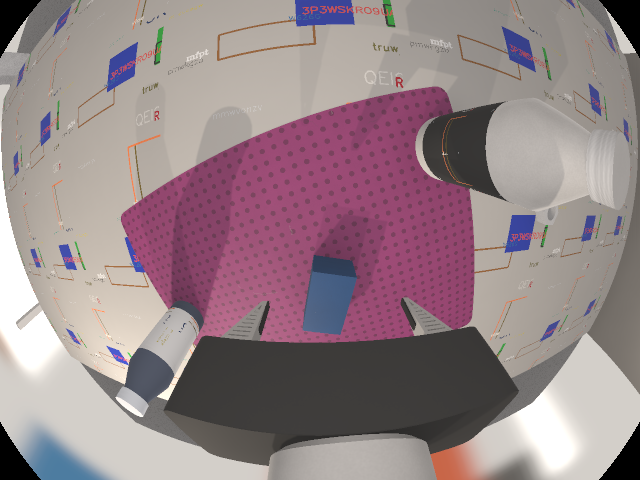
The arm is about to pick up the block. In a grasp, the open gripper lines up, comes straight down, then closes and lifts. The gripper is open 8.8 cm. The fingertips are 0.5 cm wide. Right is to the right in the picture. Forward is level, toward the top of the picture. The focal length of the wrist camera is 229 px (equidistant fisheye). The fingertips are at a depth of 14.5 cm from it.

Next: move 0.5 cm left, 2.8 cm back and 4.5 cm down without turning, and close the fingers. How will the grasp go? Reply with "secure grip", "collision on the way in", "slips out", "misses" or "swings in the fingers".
secure grip

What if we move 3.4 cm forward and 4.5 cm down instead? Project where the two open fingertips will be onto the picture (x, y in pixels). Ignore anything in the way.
[277, 233] and [389, 231]

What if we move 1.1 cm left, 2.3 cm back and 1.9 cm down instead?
[263, 311] and [375, 310]

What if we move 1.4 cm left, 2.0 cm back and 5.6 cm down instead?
[269, 285] and [365, 284]

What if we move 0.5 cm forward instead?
[268, 298] and [402, 294]

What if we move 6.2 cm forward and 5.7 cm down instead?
[277, 194] and [388, 193]

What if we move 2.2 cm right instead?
[303, 305] and [429, 298]

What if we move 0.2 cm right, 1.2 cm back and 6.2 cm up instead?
[254, 394] and [429, 386]

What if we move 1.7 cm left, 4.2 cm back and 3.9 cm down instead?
[265, 313] and [362, 313]
